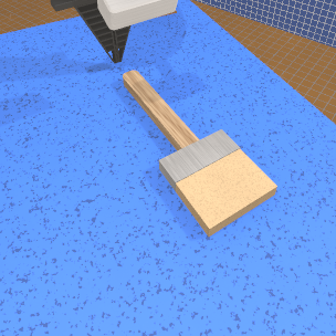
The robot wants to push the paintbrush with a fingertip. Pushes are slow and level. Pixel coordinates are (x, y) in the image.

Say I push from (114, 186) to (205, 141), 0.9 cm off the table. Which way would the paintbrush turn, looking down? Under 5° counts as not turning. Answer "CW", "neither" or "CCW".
neither
